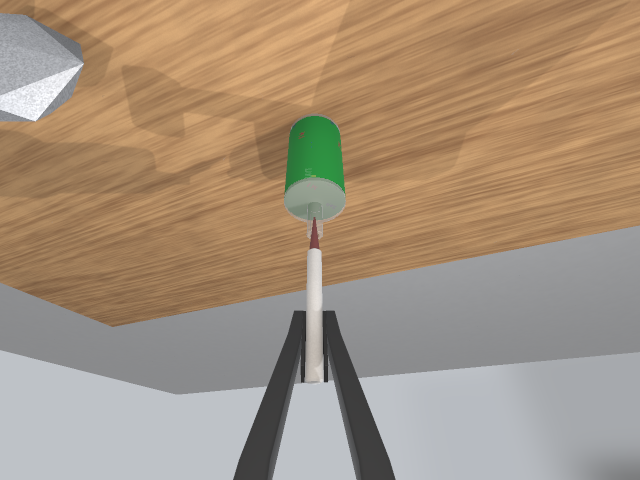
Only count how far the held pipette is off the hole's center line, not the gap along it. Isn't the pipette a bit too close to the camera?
Yes
